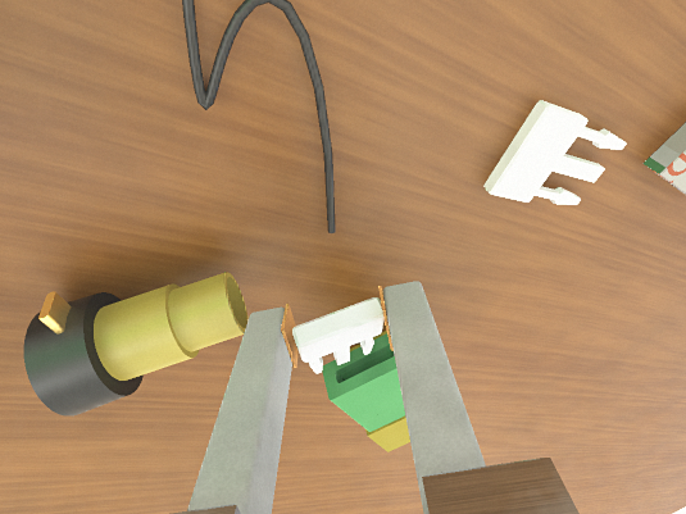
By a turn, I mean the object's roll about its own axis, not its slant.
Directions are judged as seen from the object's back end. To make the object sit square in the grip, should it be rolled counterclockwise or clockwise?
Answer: Clockwise
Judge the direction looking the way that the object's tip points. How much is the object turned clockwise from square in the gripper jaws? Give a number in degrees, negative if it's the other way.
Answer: -13.3
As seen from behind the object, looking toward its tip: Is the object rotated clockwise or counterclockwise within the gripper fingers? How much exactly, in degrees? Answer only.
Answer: Counterclockwise, 13.3°
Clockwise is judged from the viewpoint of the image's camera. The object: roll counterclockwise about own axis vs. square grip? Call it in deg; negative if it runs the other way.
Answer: 13.3
